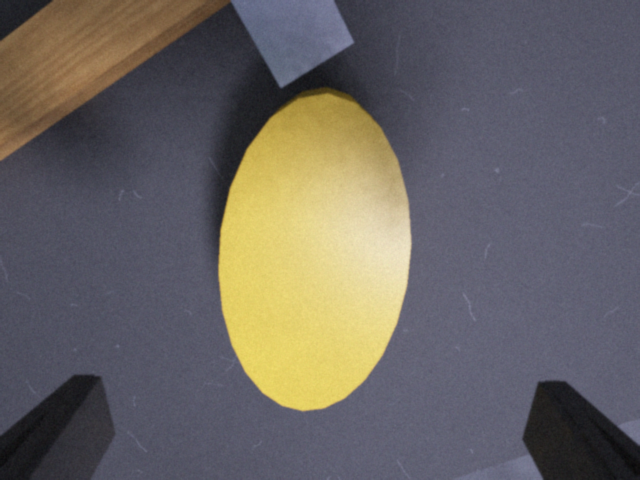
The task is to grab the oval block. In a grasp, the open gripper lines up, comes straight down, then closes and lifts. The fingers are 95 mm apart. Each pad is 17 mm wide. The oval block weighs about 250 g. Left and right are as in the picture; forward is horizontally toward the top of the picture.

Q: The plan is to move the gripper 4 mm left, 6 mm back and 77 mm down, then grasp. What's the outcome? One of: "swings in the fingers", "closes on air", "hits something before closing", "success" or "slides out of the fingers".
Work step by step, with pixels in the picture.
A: Open fingertips: (193, 269) and (429, 272)
Their height above the table: 30 mm
Way in: clear.
The fingers overlap it by 6 mm from their tips.
Width at the pads: 72 mm
Once gripped, the pads press on it head-on.
Weight: about 250 g
Center of mass: (314, 258), 1 mm horizontally from the middle of where it's gripped
The pads can hold that.
Answer: success

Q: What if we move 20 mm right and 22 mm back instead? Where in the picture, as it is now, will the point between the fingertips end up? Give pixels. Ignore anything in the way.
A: (399, 475)

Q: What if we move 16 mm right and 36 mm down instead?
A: (372, 317)

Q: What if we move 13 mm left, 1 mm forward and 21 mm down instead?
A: (273, 345)
